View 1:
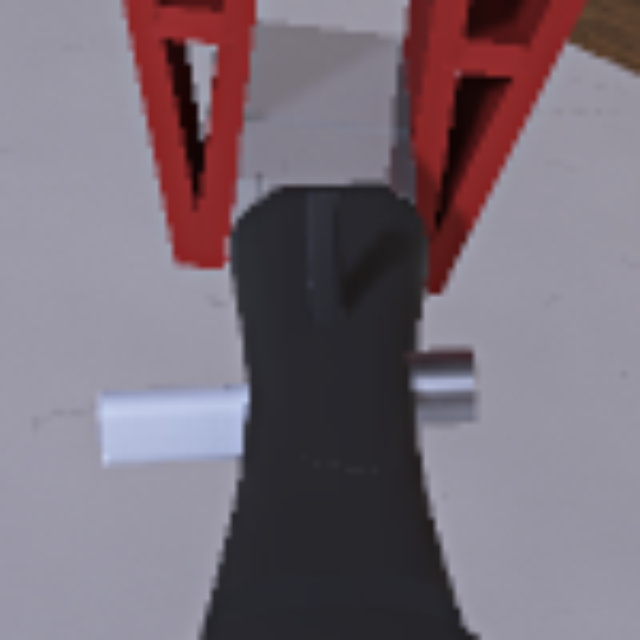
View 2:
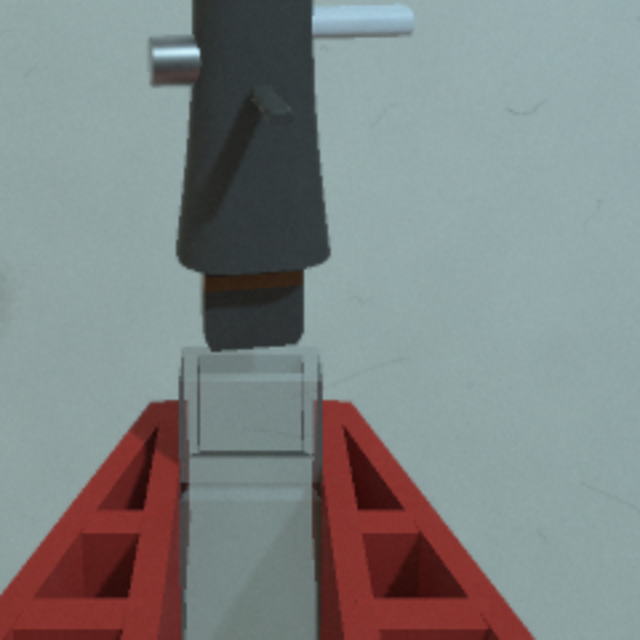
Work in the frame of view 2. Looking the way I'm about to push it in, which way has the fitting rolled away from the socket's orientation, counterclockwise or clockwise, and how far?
Counterclockwise, 10°.
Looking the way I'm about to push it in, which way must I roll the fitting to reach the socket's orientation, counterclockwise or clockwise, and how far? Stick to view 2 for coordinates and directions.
Clockwise, 10°.
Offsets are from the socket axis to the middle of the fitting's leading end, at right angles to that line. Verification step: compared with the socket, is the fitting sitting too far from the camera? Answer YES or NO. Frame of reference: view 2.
NO
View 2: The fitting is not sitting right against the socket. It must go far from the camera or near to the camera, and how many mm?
Far from the camera, by 4 mm.
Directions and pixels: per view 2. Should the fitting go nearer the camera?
No
